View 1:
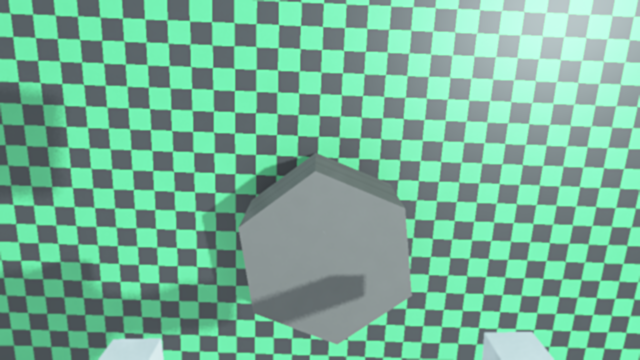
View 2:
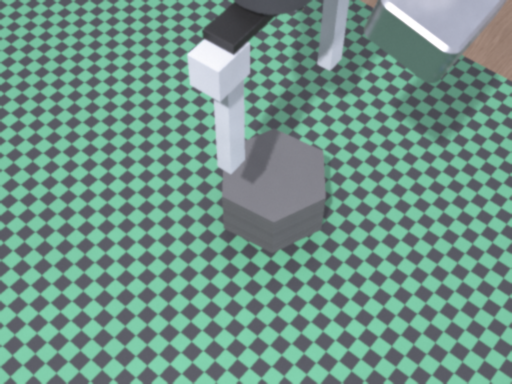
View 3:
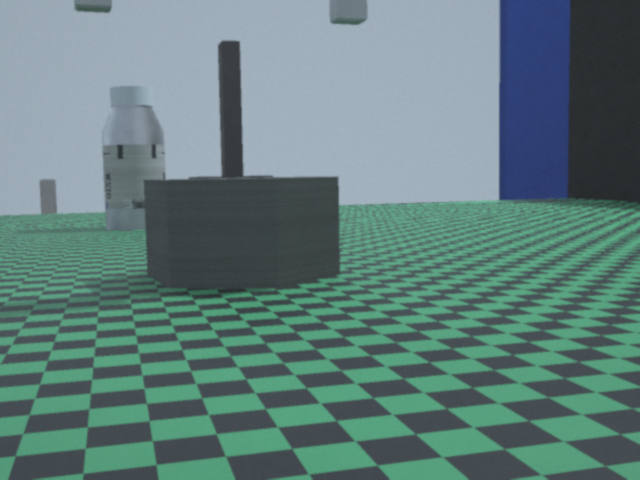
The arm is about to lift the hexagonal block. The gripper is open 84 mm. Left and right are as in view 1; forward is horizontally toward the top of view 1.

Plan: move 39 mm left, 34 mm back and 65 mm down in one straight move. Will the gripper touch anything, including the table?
Yes

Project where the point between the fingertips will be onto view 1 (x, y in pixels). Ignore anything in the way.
(229, 325)

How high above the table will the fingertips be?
32 mm

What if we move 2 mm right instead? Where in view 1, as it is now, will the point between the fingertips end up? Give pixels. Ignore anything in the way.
(329, 348)

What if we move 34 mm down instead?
(321, 286)

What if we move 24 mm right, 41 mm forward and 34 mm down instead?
(397, 169)

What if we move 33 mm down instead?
(321, 288)
